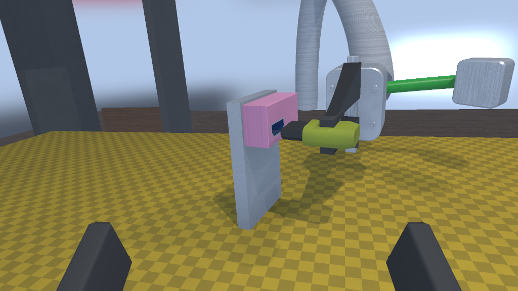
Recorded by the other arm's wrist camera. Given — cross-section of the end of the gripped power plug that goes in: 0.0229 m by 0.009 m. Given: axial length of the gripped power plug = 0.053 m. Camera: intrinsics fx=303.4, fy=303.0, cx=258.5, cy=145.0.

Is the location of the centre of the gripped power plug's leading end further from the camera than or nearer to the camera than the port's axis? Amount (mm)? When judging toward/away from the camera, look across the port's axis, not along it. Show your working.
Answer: Tip at [286, 130], port at [278, 127]
Gap along the axis ≈ 8.0 mm
Pushed straight in, it lands at [276, 129]
Its miss has a component of 0.9 px nearer to the camera
Scale that way ≈ 0.51 px/mm
Offset = 0.9 / 0.51 = 1.8 mm
Final answer: 1.8 mm nearer
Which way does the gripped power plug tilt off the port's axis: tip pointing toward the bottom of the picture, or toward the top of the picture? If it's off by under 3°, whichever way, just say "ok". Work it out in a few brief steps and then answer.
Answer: Tip at [286, 130]
50 mm back along its center line: [352, 135]
If it were straight, that would be at [352, 135]
The difference has a component of 0.0 px toward the top of the picture
At about 1.42 px/mm, that's 0.0 / 1.42 = 0.0 mm
Its rear end leans asin(0.0 / 50) = 0° that way
Final answer: ok
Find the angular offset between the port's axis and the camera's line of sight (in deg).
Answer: 67
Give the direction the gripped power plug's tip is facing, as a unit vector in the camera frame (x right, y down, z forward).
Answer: [-0.89, -0.09, 0.45]
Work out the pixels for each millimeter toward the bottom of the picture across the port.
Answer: 1.3
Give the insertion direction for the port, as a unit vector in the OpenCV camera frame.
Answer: [-0.89, -0.09, 0.45]
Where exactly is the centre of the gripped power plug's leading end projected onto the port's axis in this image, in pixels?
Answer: [287, 128]
